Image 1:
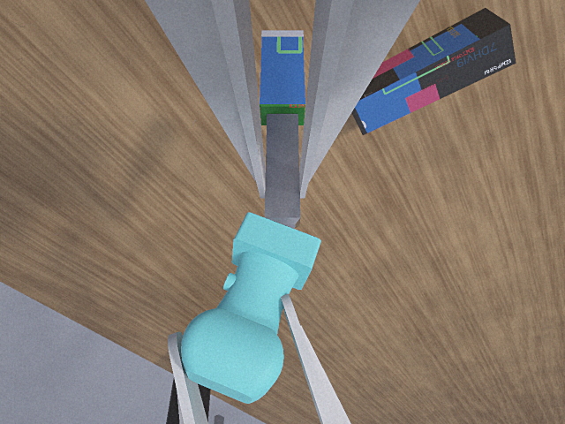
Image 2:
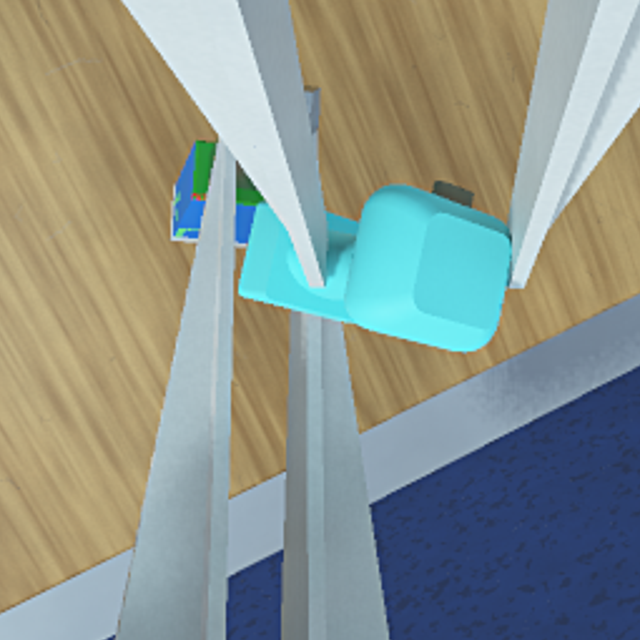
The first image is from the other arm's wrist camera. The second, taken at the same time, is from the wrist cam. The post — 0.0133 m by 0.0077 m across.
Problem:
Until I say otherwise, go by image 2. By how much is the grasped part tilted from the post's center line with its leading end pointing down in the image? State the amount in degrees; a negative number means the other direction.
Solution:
-10

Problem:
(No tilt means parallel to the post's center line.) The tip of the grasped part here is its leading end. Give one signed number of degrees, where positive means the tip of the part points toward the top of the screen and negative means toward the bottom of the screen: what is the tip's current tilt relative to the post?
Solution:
10

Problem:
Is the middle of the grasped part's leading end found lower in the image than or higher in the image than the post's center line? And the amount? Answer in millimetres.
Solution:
33.2 mm lower

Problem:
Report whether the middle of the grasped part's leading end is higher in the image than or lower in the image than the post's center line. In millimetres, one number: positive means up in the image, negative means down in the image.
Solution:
-33.2

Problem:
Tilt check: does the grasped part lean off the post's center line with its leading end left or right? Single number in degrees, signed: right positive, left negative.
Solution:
-19

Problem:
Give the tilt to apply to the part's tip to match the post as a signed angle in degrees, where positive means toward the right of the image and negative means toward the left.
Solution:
+19°

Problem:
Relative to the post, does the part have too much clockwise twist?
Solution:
Yes.

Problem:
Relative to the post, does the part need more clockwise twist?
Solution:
No.

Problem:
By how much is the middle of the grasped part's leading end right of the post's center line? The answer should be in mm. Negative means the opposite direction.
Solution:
-0.6

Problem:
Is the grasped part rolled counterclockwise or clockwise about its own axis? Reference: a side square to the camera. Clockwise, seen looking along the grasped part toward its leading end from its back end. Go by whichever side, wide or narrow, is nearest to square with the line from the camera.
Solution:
clockwise

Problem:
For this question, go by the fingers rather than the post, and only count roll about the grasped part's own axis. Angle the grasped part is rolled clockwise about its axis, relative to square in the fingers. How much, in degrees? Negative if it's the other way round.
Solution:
15
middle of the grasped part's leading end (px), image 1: [280, 238]
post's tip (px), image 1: [282, 226]
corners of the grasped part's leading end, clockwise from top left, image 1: [247, 210], [322, 238], [310, 263], [243, 238]
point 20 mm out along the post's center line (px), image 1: [282, 278]
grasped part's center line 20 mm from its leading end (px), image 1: [253, 304]
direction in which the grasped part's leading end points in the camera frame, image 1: [0.33, -0.76, 0.56]
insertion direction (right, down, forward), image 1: [0.00, -0.90, 0.44]
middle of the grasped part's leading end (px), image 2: [302, 263]
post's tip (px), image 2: [285, 98]
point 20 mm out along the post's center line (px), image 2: [311, 59]
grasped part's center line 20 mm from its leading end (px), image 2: [375, 267]
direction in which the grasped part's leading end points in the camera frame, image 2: [-0.60, -0.07, 0.79]
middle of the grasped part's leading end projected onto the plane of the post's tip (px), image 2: [279, 281]
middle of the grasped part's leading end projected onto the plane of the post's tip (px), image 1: [280, 181]
